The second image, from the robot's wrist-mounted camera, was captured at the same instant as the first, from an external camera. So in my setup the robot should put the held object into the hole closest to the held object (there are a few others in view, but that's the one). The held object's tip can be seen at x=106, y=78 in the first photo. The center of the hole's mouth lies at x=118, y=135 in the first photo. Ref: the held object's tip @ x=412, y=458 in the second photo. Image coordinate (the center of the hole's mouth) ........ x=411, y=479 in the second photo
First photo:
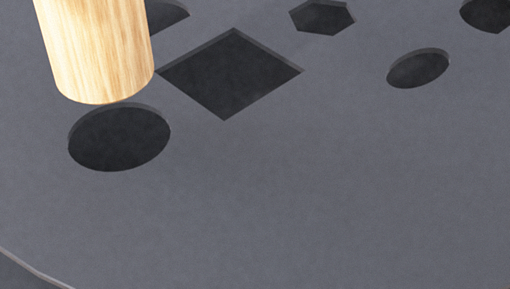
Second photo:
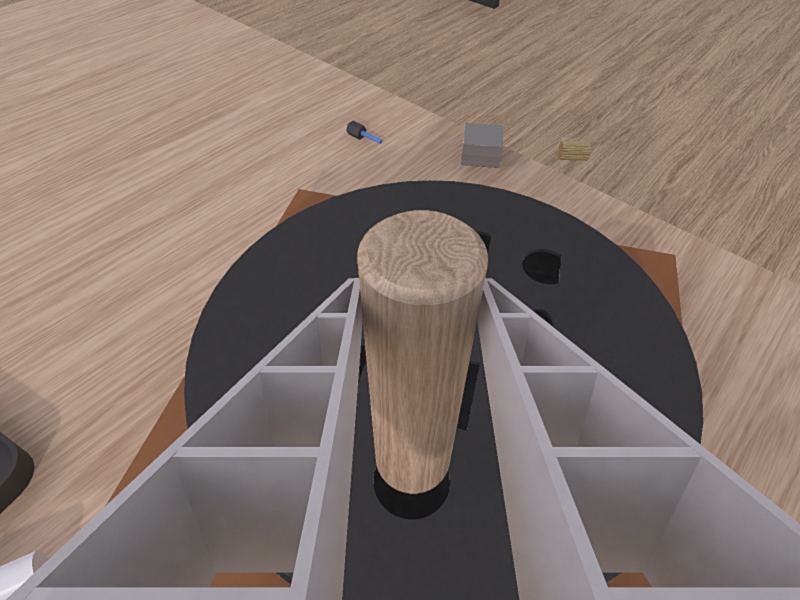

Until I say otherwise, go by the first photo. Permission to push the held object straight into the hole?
Yes. It's lined up and straight, so guide it straight in.
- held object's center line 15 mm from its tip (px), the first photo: x=96, y=31
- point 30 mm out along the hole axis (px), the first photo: x=100, y=49
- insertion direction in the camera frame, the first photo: [0.04, 0.73, 0.68]
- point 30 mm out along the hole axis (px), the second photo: x=413, y=447
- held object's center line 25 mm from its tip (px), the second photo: x=414, y=426
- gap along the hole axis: 20.5 mm
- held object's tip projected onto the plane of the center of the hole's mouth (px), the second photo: x=411, y=479
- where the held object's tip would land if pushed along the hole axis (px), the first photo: x=118, y=135

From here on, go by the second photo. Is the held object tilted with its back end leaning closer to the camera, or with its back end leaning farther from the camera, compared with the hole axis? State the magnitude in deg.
0°

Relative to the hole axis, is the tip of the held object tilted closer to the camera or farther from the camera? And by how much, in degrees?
0°
